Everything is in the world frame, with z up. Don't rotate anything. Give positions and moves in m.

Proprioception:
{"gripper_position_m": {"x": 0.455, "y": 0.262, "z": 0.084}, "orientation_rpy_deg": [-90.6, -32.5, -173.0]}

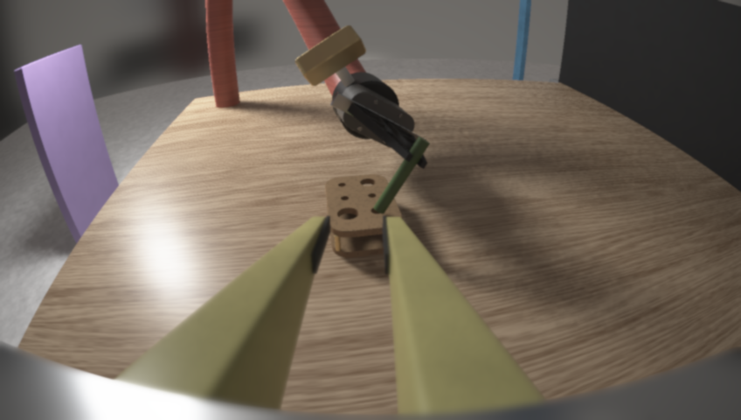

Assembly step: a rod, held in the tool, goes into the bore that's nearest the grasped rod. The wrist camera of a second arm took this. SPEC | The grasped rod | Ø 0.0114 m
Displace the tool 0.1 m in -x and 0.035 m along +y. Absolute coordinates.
{"x": 0.355, "y": 0.297, "z": 0.084}
